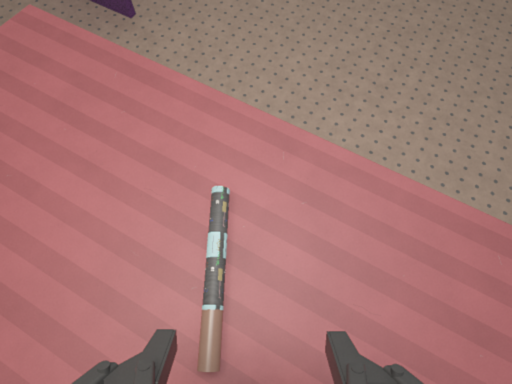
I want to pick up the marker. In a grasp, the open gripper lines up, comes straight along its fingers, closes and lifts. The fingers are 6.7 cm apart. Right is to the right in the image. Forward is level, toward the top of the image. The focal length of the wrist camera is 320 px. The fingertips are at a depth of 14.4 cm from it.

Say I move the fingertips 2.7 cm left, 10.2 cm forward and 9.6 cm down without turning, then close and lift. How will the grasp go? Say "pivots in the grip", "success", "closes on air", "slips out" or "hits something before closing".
success

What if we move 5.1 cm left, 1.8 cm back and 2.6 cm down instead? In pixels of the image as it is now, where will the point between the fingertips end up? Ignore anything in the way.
(149, 380)

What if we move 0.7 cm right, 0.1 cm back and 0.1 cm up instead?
(266, 342)

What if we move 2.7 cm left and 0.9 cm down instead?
(194, 340)

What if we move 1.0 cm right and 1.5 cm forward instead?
(272, 305)

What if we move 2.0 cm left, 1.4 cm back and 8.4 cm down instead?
(220, 362)

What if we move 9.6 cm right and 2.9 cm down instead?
(430, 339)
